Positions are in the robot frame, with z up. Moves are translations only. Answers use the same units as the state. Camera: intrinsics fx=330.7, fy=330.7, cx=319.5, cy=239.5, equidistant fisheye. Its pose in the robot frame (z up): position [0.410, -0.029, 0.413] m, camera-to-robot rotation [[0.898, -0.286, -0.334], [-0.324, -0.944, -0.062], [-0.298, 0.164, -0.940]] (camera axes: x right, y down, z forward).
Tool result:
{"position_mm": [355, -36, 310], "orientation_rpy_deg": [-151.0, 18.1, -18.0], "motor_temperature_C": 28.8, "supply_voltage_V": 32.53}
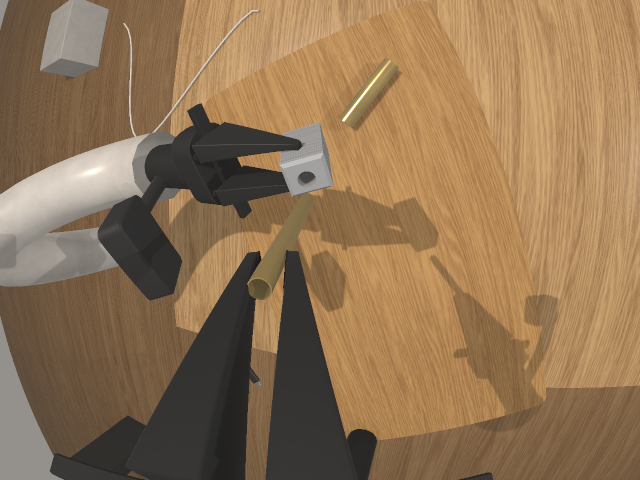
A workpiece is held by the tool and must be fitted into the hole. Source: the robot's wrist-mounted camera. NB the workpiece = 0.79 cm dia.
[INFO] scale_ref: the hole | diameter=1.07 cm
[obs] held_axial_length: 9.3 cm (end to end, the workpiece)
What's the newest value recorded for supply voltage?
32.53 V
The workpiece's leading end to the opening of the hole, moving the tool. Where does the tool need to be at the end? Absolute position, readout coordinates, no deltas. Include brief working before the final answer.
Now at [355, -36, 310]
Move by [0, 12, -9]
x: 355 + 0 = 355
y: -36 + 12 = -24
z: 310 - 9 = 301
Answer: [355, -24, 301]
